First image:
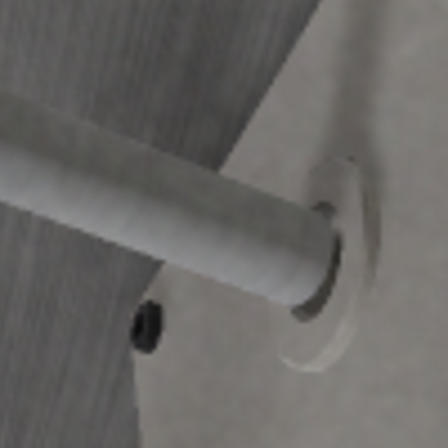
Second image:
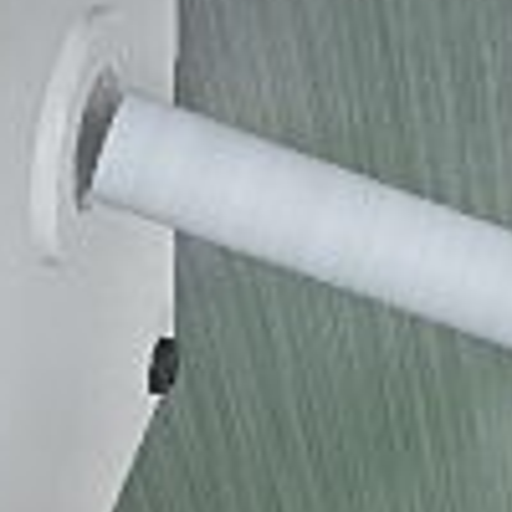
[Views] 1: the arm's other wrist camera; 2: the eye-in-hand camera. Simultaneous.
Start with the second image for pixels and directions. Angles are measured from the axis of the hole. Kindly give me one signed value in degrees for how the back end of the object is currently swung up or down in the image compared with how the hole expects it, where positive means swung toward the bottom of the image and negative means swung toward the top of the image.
+9°

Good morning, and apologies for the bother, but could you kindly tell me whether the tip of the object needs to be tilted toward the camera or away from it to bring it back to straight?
Away

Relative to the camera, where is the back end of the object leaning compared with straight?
Away from the camera
